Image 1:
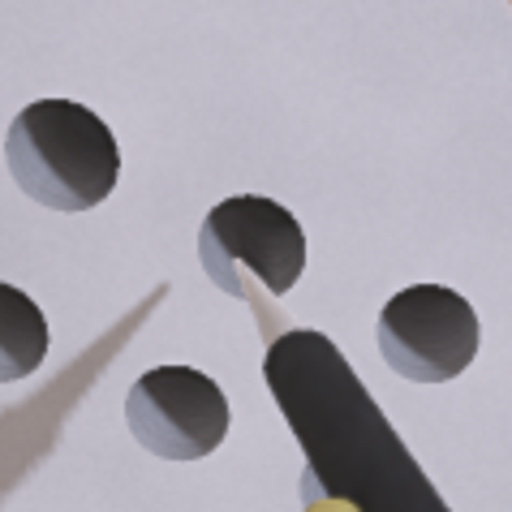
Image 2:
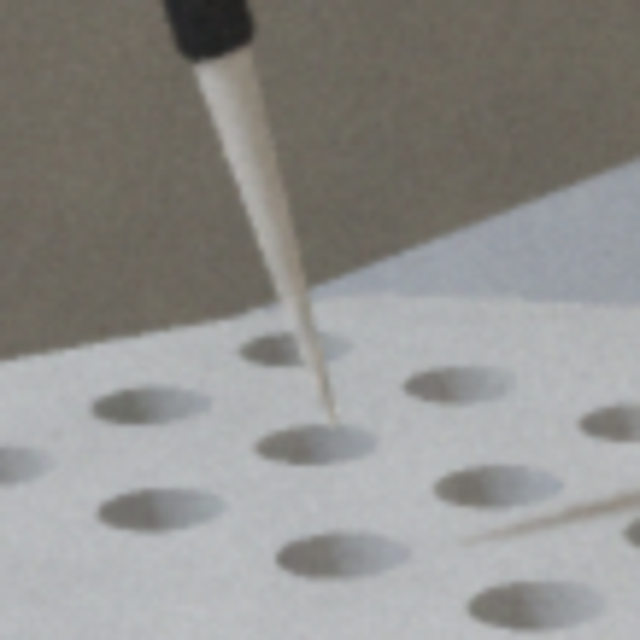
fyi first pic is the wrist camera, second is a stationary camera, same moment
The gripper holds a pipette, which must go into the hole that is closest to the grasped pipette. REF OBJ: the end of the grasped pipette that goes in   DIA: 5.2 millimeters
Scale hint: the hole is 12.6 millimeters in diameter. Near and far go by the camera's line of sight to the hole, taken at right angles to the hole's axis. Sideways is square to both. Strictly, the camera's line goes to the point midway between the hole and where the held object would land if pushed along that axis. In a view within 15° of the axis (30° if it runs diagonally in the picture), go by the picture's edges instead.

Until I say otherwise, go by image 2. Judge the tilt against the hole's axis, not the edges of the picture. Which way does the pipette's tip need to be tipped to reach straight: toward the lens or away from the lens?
Away from the lens, by 4°.
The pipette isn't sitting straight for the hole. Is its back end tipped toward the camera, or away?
Away
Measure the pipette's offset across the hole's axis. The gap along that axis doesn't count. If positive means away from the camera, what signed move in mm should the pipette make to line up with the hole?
+2.0 mm
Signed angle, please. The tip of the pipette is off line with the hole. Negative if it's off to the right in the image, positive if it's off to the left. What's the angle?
-14°
